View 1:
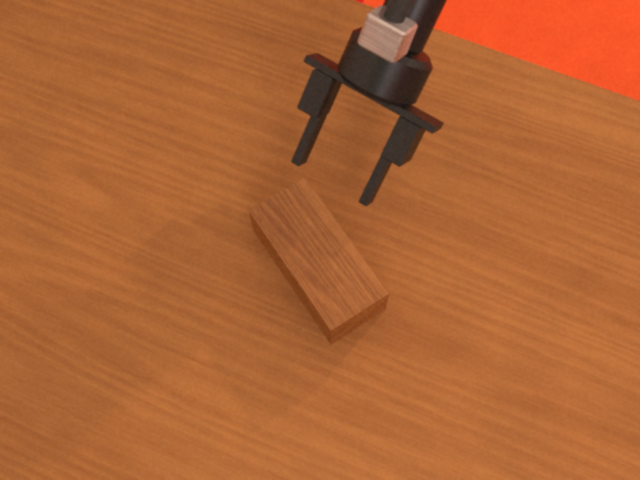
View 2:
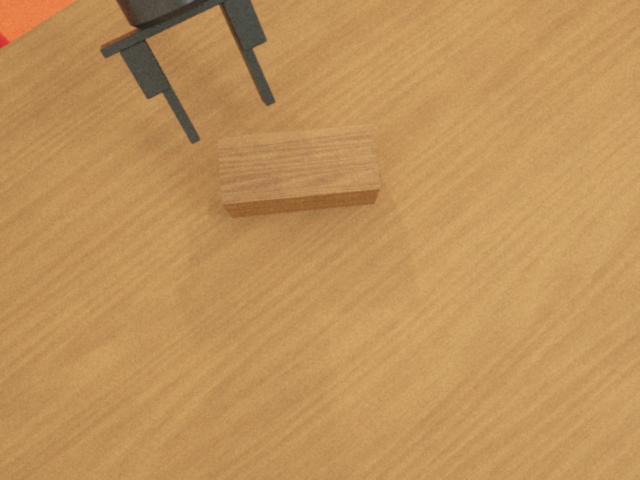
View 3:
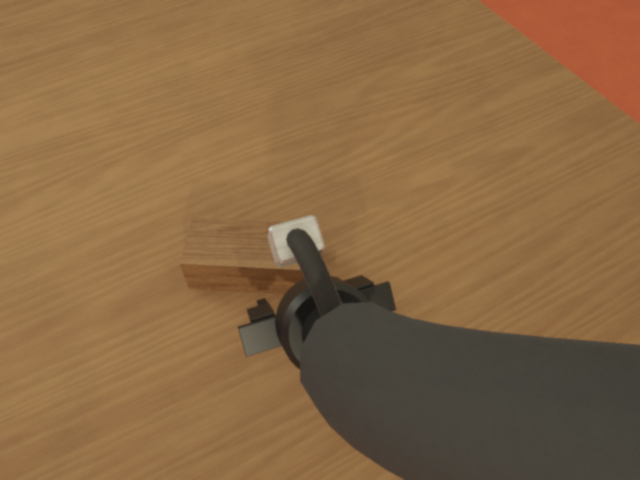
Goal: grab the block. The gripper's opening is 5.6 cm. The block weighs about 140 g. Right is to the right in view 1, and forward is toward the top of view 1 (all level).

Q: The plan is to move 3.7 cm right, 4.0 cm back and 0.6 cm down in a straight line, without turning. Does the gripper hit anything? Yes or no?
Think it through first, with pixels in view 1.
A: Path of the gripper's tip: (331, 182) to (379, 231)
Height above the table: 2.7 cm to 2.1 cm
Nothing is in the way.
Answer: No
